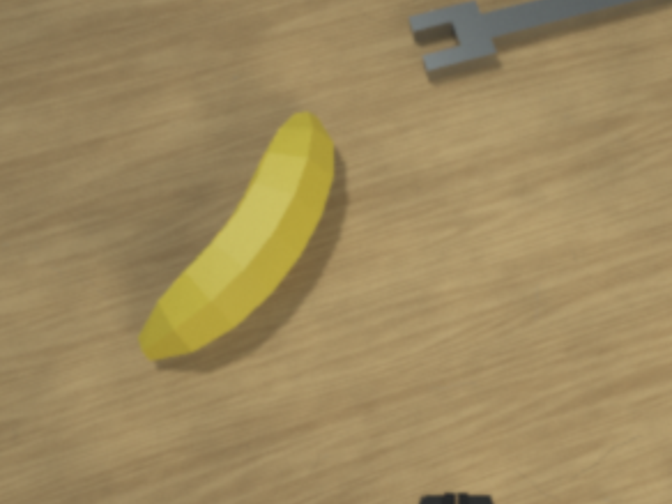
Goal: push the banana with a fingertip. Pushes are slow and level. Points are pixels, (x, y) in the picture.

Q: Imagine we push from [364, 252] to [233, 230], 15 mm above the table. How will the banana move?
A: It slides along with almost no turn.
